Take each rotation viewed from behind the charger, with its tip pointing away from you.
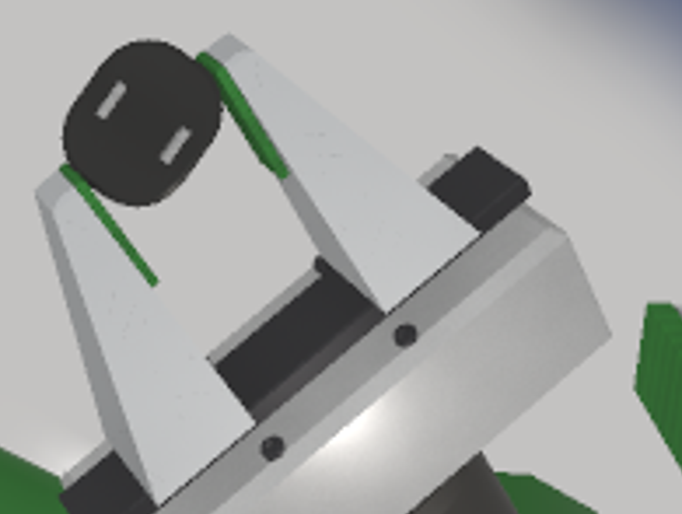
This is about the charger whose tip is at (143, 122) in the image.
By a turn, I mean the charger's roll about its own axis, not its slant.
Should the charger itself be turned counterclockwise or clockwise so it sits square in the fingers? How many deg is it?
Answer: counterclockwise, 15.4°
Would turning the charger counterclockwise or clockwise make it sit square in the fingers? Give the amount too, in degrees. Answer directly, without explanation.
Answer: counterclockwise, 15.4°
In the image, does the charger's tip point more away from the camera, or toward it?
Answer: toward
